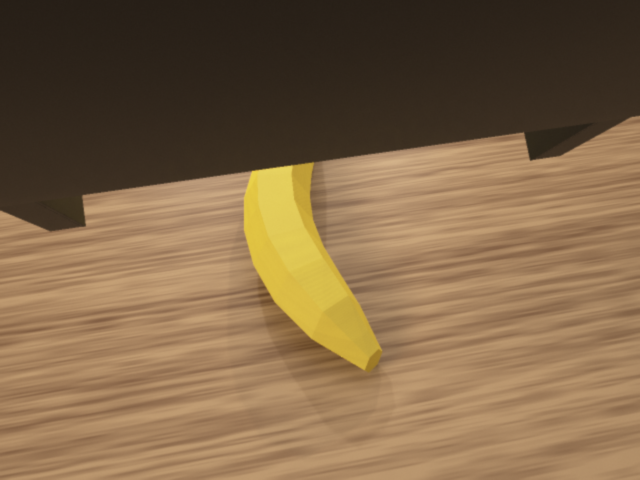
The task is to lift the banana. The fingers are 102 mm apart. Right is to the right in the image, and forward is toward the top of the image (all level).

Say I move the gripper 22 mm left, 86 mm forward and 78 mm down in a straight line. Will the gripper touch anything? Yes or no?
No
